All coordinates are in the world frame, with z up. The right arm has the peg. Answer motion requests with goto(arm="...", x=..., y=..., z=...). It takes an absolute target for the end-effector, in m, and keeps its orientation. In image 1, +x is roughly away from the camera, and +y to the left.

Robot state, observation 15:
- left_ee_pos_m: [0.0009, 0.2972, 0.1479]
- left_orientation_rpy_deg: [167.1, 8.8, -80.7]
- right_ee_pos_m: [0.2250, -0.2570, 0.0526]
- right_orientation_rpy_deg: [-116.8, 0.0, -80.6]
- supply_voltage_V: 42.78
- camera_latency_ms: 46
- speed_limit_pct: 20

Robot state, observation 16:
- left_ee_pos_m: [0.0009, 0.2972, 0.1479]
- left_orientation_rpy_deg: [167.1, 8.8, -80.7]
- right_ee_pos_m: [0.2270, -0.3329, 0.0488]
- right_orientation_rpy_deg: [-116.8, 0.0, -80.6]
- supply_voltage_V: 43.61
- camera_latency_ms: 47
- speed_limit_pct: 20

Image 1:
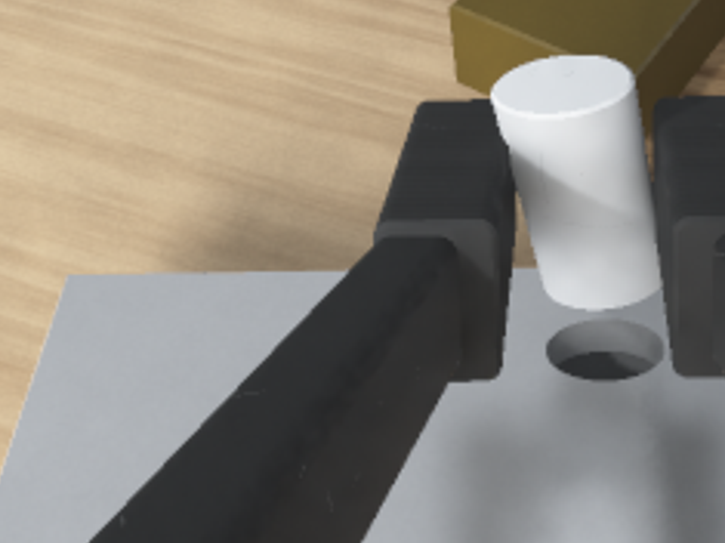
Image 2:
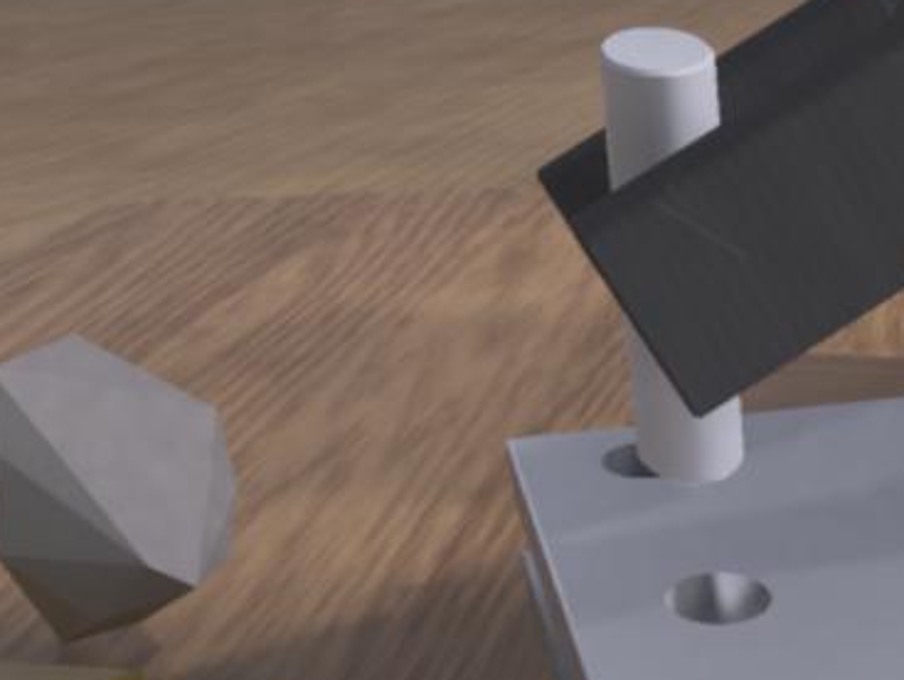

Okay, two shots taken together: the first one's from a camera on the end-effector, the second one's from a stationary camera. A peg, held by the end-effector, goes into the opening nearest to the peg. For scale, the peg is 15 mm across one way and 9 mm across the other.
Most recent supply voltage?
43.61 V

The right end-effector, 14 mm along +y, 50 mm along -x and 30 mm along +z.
goto(arm="right", x=0.1770, y=-0.3189, z=0.0788)

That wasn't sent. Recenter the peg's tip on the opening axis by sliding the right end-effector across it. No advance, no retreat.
goto(arm="right", x=0.2259, y=-0.3331, z=0.0488)
